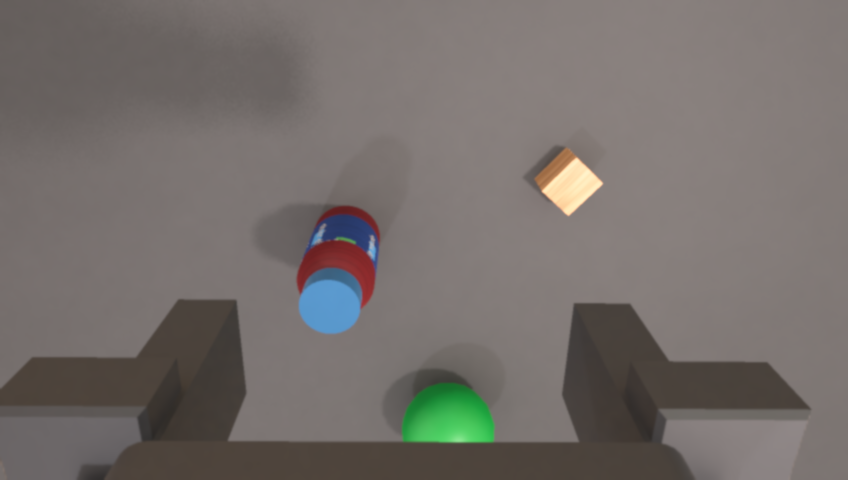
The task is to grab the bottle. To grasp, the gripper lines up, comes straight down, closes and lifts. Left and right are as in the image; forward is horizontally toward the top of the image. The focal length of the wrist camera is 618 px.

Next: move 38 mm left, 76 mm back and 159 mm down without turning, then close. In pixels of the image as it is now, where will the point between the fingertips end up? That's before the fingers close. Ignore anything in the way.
[331, 303]

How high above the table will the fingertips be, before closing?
67 mm

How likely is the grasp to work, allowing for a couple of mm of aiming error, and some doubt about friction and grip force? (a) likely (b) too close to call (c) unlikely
a
